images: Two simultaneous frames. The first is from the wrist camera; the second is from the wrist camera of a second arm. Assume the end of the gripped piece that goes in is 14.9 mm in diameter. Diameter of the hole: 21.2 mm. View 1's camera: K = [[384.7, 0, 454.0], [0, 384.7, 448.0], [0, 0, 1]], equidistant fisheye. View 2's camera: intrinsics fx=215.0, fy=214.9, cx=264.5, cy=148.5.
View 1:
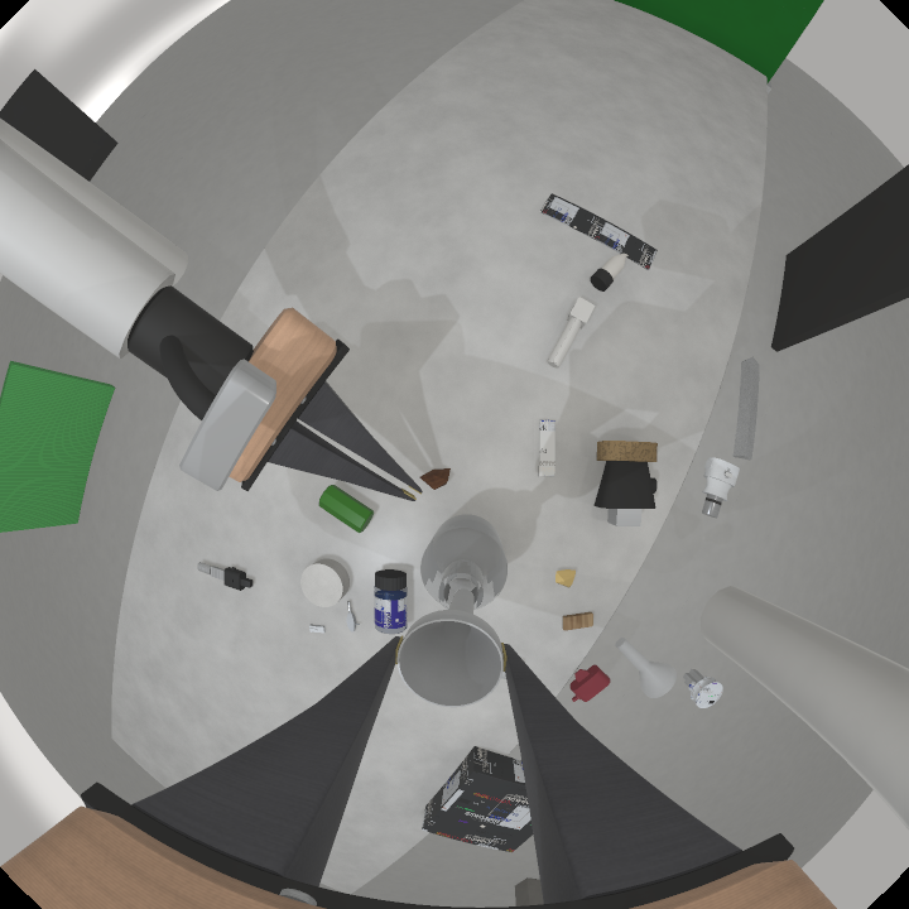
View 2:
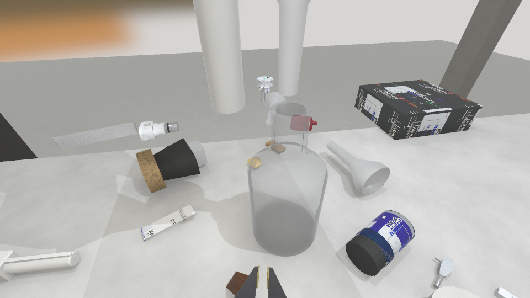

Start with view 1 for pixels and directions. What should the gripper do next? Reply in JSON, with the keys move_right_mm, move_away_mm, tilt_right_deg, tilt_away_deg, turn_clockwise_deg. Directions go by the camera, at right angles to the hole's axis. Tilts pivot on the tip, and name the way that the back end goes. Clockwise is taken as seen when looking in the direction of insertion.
{"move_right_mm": -2.0, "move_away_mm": 1.7, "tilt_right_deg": 2, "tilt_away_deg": 0, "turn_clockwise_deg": 0}
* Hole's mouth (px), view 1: (460, 594)
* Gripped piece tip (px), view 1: (463, 598)
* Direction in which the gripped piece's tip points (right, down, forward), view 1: [0.09, 0.05, 0.99]
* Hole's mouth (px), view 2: (290, 109)
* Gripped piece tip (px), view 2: (287, 92)
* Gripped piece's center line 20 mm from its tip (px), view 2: (289, 60)
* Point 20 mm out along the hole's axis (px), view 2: (292, 79)
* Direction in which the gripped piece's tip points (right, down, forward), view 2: [0.00, 0.79, 0.62]
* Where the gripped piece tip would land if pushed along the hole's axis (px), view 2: (286, 108)
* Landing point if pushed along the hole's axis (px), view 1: (464, 591)
